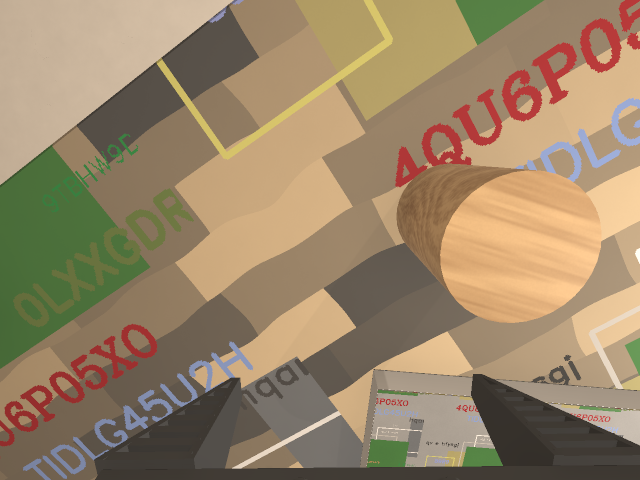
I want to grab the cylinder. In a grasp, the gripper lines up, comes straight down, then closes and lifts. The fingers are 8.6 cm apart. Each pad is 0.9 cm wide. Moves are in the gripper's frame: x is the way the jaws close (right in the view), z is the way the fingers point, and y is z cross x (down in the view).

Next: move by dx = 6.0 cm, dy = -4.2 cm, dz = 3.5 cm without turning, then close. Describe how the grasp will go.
It's held firmly, and lifts cleanly.

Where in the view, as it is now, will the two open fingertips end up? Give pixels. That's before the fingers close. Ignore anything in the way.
(387, 250) and (584, 246)

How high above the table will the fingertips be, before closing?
6.2 cm

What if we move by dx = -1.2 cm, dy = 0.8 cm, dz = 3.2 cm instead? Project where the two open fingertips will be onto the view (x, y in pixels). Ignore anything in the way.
(232, 356) and (414, 354)

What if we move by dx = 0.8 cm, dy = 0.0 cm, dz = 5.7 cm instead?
(281, 316) and (442, 313)

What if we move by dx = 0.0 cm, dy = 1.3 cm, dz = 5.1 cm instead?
(265, 344) and (429, 342)

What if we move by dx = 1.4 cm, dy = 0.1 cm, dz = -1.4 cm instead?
(273, 418) and (533, 415)
